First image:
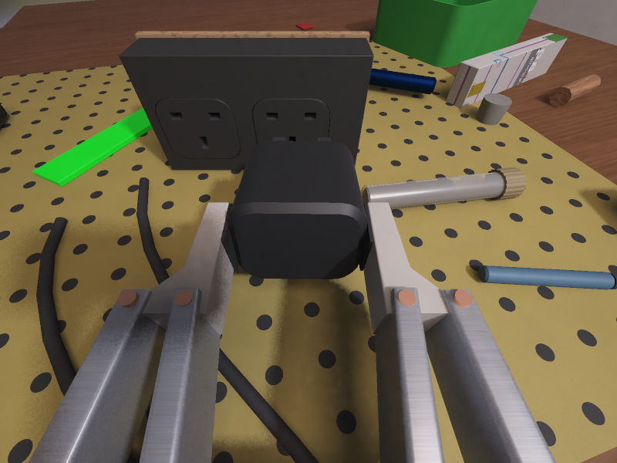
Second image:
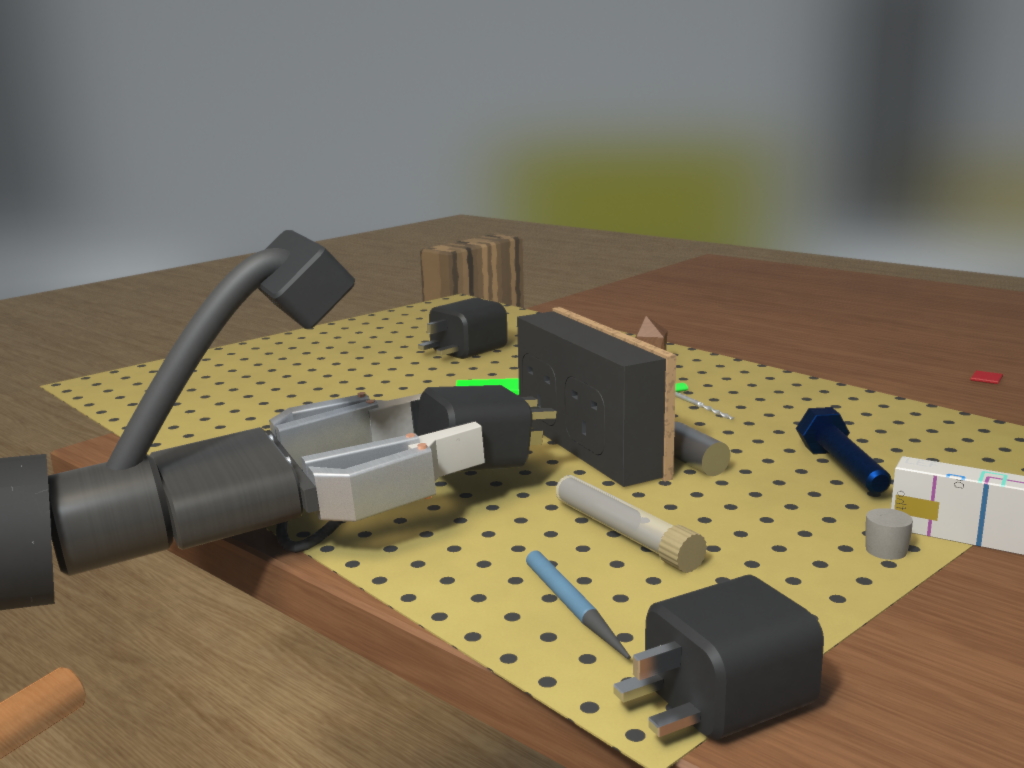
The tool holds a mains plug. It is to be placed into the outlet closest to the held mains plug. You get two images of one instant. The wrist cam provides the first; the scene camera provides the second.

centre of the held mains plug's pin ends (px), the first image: [301, 158]
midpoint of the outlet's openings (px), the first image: [291, 131]
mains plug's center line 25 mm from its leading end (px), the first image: [300, 184]
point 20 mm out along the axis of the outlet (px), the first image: [290, 151]
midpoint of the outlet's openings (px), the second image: [584, 415]
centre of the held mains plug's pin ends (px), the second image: [542, 423]
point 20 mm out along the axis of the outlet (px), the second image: [553, 421]
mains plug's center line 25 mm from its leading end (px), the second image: [502, 425]
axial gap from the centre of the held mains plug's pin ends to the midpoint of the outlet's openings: 30.1 mm
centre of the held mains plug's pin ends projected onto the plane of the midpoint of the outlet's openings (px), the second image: [589, 414]
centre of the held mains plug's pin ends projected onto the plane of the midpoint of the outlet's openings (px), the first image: [302, 127]
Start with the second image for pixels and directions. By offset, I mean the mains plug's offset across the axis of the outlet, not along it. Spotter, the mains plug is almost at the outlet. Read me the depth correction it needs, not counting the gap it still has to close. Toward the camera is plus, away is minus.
-7.0 mm
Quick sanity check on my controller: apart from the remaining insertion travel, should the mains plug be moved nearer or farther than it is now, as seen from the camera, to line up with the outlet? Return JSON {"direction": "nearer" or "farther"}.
{"direction": "farther"}
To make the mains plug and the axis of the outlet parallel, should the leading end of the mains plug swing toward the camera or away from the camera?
toward
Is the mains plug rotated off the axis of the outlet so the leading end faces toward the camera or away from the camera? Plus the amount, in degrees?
2 deg away
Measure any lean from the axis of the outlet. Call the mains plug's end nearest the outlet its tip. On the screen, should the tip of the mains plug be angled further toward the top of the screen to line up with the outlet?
Yes
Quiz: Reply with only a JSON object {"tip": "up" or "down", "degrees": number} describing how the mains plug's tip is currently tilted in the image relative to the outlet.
{"tip": "down", "degrees": 7}
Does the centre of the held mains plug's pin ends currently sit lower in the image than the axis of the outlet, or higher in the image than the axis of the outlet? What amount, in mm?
0.1 mm higher
